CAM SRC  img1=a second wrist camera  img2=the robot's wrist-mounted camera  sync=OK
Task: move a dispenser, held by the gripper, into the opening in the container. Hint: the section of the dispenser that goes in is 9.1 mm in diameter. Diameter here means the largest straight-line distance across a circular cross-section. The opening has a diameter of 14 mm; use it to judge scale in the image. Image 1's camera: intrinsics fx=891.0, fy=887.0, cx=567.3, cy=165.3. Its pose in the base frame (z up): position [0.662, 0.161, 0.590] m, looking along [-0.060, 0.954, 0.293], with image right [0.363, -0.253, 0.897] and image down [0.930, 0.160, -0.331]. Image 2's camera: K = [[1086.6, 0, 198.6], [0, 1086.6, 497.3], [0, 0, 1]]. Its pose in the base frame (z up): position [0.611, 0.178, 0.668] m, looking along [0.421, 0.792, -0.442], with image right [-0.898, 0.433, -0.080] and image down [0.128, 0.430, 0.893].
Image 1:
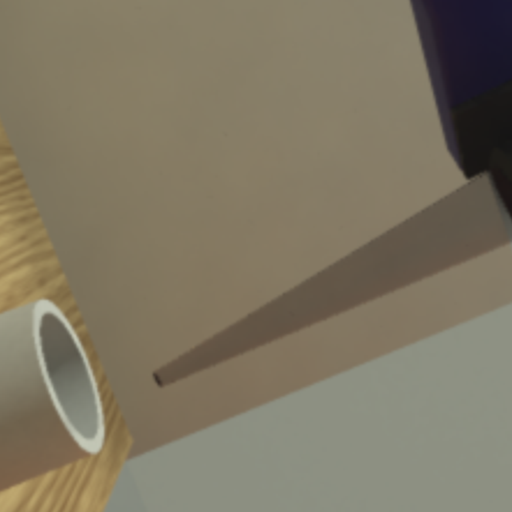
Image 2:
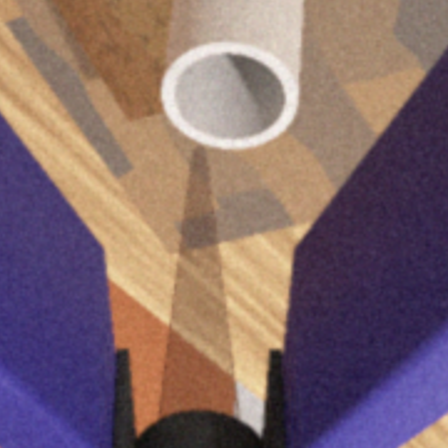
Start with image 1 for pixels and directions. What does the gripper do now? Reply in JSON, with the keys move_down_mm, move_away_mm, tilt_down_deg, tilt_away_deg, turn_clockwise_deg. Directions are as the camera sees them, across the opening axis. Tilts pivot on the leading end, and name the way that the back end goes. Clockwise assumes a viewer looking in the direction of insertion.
{"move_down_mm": -3.7, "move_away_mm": -0.2, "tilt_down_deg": 6, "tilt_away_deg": 2, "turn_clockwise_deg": 0}

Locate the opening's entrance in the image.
(70, 375)

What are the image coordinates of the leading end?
(157, 379)

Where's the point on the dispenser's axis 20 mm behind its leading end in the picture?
(333, 290)

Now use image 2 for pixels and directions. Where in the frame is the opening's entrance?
(229, 98)

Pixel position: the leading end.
(199, 152)

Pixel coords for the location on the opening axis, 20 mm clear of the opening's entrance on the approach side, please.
(218, 224)

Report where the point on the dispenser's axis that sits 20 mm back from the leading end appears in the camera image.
(199, 275)

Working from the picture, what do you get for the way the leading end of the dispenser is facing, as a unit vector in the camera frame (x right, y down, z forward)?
[0.00, -0.86, 0.51]

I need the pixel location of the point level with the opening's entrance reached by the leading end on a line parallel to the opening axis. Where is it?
(203, 107)

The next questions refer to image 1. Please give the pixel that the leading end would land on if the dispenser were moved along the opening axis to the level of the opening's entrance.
(82, 408)
